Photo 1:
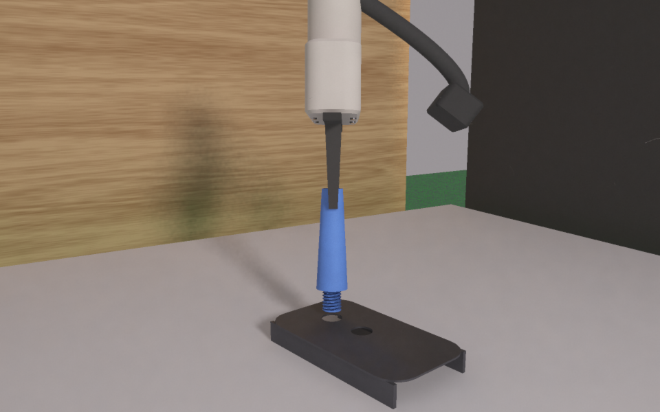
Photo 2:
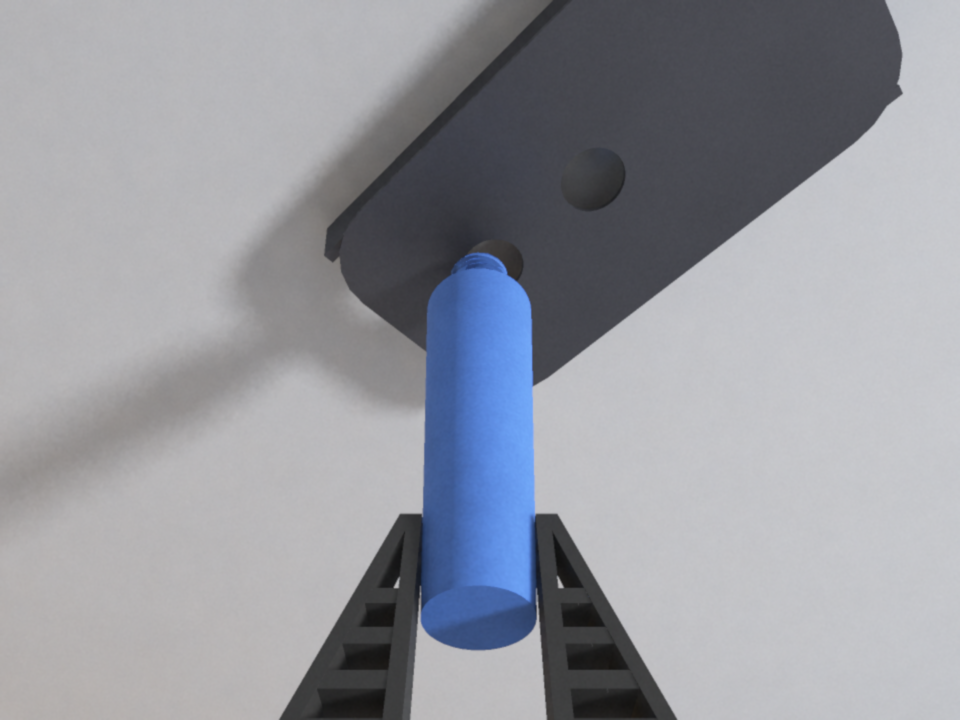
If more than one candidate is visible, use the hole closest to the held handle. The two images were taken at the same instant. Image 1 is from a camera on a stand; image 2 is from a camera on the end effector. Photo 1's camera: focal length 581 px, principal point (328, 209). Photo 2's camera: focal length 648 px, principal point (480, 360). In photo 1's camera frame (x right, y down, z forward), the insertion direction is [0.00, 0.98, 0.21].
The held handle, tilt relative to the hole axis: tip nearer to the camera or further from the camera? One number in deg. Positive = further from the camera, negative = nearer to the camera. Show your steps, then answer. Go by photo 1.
If it were straight, the held handle would be seen about 68° from end-on
It's seen about 76° from end-on
Its tail end leans 76 - 68 = 8° further from the camera, so its tip points nearer to the camera
So: -8
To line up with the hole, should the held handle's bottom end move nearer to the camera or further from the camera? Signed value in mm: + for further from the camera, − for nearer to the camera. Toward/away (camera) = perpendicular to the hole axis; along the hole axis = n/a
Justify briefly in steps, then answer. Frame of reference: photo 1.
Photo 1: tip at (331, 310), hole at (332, 317)
Photo 2: tip at (479, 277), hole at (493, 267)
Let g be the gap along the axis, d the offset away from photo 1's camera, and s the offset to the right in photo 1
s ≈ -0.1 mm
In photo 1 it looks 5.9 mm out along the axis: 0.92 g + 0.38 d = 5.9
In photo 2 it looks -4.4 mm across the axis (right is positive): -0.97 d + 0.26 s = -4.4
Solving: g = 4.6 mm, d = 4.5 mm
So: -4.5
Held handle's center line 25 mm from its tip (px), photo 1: (331, 280)
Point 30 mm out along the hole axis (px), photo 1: (331, 282)
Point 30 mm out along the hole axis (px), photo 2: (512, 328)
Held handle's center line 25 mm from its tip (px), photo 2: (479, 329)
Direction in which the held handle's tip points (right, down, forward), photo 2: [0.00, -0.60, 0.80]
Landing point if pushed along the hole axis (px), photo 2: (476, 269)
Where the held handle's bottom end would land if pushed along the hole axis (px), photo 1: (331, 315)
